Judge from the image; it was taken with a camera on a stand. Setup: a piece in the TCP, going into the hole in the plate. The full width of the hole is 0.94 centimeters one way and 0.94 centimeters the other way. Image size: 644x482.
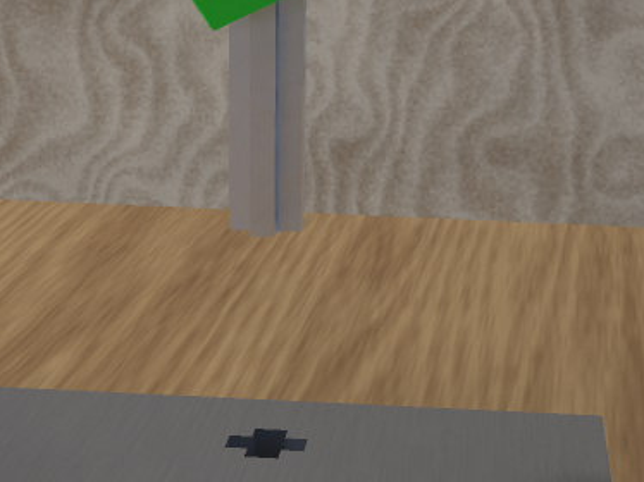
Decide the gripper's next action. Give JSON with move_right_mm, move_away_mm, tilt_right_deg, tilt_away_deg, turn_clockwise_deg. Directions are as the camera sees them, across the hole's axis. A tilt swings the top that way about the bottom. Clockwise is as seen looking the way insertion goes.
{"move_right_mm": 0.0, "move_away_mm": 0.0, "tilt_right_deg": 0, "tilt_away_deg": 1, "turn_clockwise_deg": 0}
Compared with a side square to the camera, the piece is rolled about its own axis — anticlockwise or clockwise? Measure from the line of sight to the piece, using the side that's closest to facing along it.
Clockwise
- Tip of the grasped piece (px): (266, 227)
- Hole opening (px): (266, 443)
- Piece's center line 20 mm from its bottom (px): (267, 52)
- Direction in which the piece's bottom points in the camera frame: [0.01, 0.96, 0.29]
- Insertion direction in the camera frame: [0.00, 0.96, 0.28]
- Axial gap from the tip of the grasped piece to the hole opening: 26.2 mm
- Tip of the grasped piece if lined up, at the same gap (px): (266, 227)
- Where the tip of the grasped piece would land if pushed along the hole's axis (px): (266, 443)
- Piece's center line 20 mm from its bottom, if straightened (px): (267, 51)
